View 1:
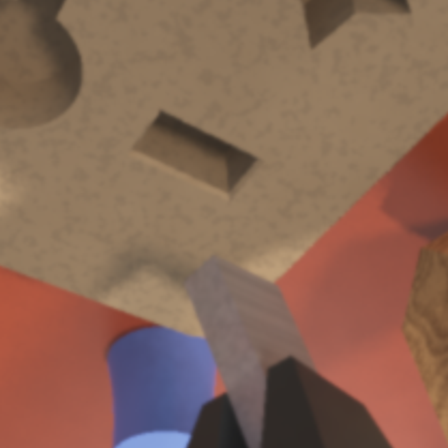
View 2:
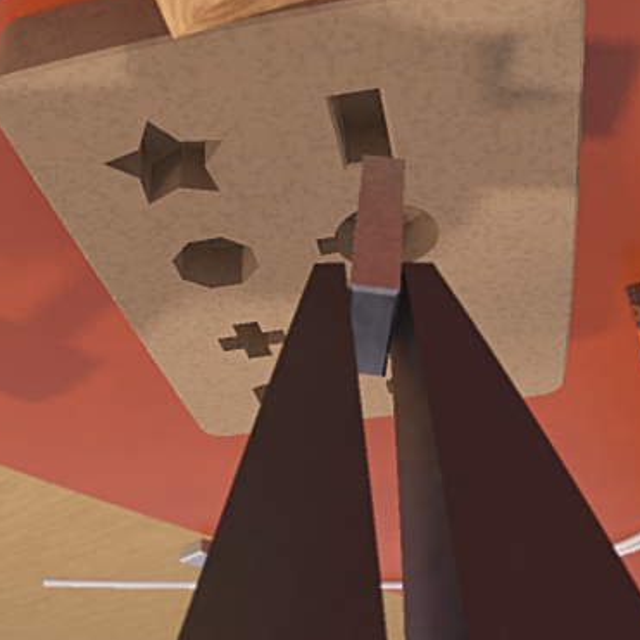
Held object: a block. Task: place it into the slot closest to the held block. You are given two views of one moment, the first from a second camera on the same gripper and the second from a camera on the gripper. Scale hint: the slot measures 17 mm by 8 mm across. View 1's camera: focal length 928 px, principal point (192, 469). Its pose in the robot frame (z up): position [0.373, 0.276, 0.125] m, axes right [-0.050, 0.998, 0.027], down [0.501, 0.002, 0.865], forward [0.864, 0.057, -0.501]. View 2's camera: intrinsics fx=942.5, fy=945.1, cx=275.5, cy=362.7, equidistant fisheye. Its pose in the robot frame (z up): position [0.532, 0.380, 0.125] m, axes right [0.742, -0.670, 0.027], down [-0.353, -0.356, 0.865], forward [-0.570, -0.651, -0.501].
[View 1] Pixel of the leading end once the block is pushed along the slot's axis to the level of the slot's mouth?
(224, 181)
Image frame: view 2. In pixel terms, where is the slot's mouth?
(363, 130)
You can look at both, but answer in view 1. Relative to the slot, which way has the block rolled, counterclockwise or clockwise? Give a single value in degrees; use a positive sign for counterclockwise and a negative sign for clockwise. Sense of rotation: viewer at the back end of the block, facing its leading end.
-14
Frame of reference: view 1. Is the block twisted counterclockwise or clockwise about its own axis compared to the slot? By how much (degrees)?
14 degrees clockwise
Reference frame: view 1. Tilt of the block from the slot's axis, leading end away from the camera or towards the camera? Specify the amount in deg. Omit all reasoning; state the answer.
5 degrees towards
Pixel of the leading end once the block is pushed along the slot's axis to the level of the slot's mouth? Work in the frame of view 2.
(367, 102)
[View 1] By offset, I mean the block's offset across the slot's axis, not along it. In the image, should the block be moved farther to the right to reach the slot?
No
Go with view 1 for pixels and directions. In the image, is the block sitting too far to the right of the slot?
Yes
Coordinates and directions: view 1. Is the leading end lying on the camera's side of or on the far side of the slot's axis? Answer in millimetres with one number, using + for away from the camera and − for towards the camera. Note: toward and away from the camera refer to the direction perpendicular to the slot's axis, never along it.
5.0
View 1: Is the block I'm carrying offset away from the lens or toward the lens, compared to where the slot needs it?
It's offset away from the lens.
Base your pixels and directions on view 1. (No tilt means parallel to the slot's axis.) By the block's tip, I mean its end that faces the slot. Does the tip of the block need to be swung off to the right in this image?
Yes.
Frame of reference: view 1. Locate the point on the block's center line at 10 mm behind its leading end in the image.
(254, 336)
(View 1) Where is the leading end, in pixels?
(231, 281)
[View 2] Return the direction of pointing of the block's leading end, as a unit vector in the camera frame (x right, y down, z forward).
[0.13, -0.71, 0.70]
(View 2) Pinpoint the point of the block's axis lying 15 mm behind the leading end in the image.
(374, 260)
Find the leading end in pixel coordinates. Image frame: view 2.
(379, 197)
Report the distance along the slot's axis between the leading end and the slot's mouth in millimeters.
20.0 mm
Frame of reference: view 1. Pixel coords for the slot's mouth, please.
(196, 157)
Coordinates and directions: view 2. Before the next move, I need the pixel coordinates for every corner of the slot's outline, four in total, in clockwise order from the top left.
(330, 98), (379, 90), (393, 160), (347, 167)
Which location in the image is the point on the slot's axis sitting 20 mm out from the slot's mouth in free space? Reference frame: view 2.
(374, 224)
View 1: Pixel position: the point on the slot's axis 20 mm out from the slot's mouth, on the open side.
(200, 258)
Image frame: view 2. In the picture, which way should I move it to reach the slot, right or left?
left
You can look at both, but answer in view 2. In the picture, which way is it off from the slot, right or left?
right
